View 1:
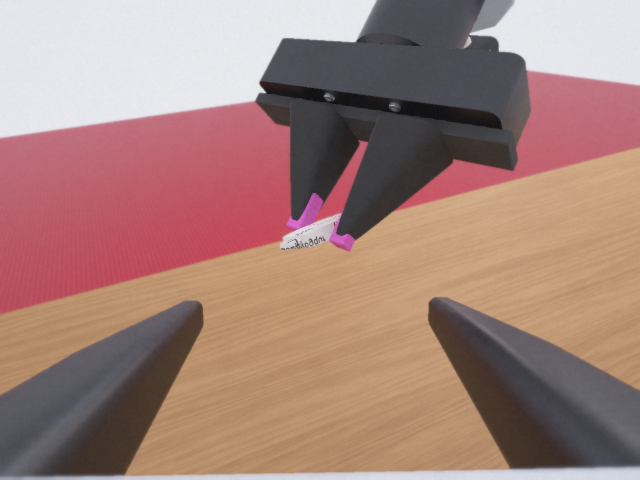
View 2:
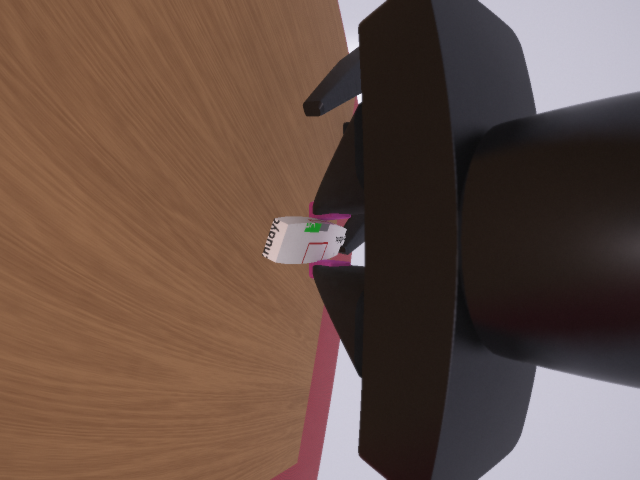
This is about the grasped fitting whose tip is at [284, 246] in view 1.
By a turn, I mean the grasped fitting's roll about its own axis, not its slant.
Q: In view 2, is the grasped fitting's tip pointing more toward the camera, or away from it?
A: Away
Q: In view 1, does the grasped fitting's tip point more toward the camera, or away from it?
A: Toward
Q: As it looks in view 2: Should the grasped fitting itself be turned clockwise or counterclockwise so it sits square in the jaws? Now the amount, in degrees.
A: 22° counterclockwise
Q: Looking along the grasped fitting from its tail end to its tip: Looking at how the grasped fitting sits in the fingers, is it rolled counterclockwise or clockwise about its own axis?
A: Clockwise
